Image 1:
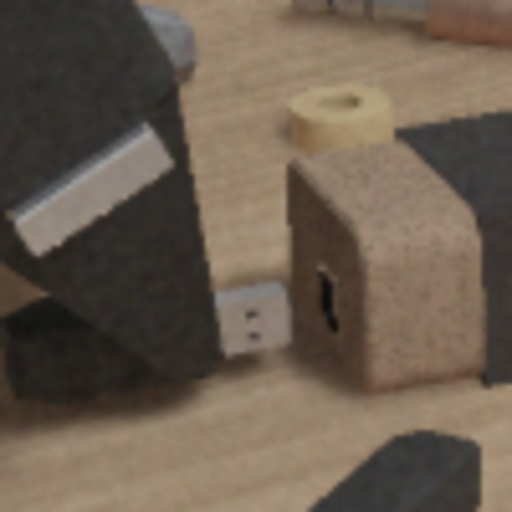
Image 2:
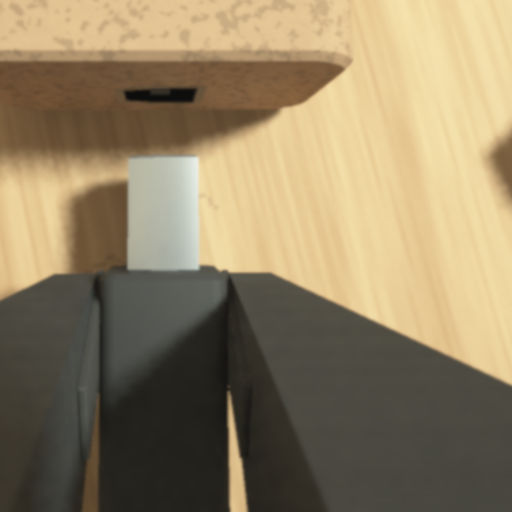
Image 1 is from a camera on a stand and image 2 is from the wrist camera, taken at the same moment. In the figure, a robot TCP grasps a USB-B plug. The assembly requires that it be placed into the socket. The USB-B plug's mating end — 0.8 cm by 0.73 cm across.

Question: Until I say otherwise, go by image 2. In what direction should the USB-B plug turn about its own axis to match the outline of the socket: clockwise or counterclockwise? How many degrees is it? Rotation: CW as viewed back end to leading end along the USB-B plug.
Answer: 0 degrees
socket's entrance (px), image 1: (328, 299)
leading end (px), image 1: (282, 308)
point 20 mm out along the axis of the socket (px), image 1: (198, 323)
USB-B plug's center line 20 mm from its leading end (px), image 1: (151, 332)
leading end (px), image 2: (162, 158)
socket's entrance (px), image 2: (160, 95)
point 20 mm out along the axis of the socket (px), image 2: (160, 277)
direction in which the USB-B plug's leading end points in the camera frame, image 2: [0.00, -0.99, 0.13]
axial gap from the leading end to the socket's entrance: 7 mm
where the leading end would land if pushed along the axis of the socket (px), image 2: (162, 95)
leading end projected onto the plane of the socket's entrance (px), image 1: (328, 300)
